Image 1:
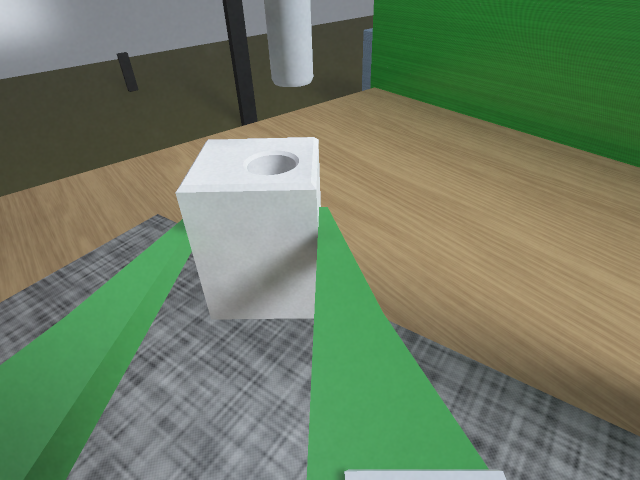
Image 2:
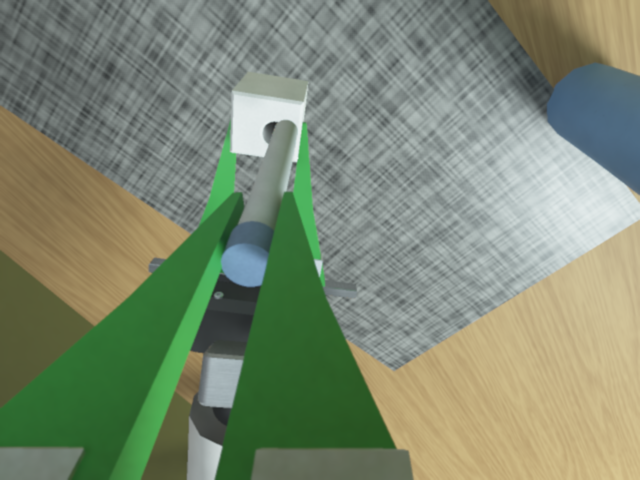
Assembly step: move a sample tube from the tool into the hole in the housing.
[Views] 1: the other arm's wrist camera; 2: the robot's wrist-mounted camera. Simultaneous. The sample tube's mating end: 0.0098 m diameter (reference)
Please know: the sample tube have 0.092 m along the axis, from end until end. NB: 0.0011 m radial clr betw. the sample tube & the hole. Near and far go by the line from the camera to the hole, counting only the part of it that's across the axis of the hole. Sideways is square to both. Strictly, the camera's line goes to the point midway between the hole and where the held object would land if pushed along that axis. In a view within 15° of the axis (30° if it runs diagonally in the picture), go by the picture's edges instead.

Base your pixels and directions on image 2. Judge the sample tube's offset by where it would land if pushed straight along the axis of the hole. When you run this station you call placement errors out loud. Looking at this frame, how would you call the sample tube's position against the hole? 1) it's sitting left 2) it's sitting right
2
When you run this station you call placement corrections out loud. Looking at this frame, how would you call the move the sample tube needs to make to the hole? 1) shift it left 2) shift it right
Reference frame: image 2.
1
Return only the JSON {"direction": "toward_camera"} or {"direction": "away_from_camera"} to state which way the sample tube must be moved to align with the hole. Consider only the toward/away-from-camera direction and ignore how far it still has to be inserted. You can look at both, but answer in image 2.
{"direction": "away_from_camera"}
